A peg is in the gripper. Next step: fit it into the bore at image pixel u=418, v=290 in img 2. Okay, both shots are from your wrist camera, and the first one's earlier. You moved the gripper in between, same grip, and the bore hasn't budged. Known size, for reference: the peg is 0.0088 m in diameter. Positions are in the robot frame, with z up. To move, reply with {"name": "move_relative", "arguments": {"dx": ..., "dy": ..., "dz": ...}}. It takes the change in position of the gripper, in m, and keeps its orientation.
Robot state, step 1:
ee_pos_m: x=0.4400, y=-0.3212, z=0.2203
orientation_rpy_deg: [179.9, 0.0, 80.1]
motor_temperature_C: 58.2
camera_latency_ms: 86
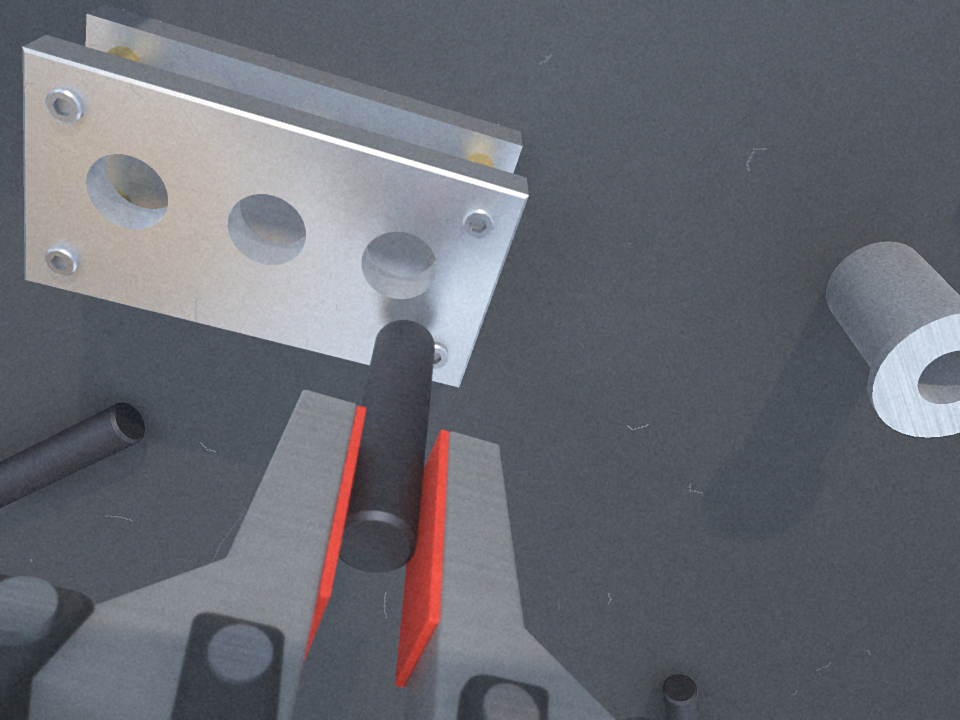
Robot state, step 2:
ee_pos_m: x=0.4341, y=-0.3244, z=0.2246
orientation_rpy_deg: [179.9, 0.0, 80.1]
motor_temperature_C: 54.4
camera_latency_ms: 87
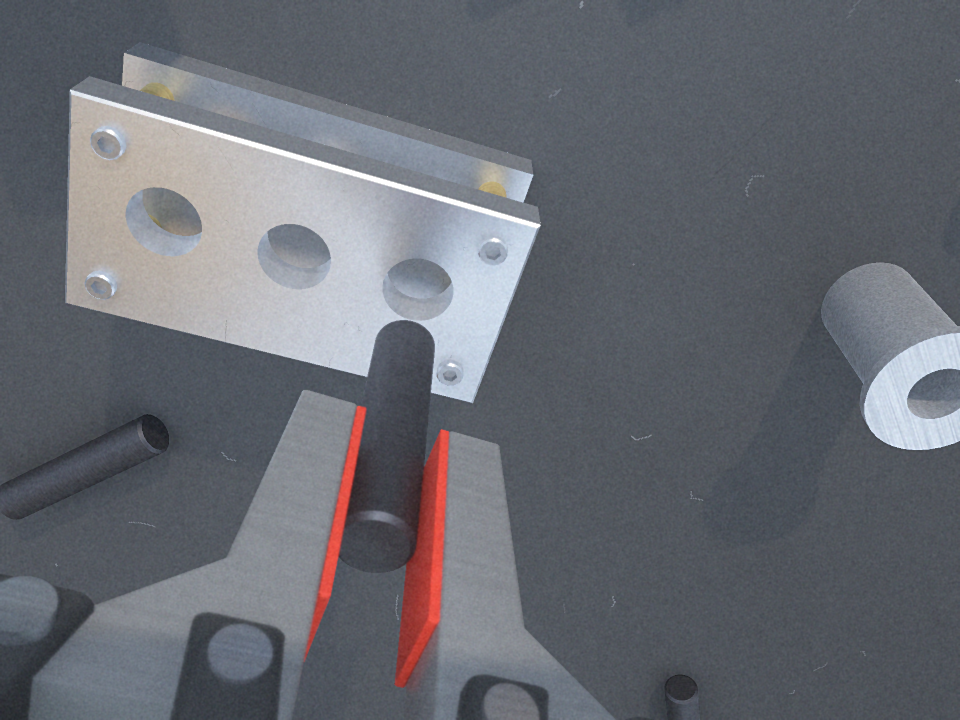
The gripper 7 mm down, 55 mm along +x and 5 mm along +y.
{"name": "move_relative", "arguments": {"dx": 0.0550, "dy": 0.0050, "dz": -0.0070}}
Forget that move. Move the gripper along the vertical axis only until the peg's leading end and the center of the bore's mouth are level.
{"name": "move_relative", "arguments": {"dx": 0.0000, "dy": 0.0000, "dz": -0.0083}}
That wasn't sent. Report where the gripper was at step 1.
x=0.4400, y=-0.3212, z=0.2203
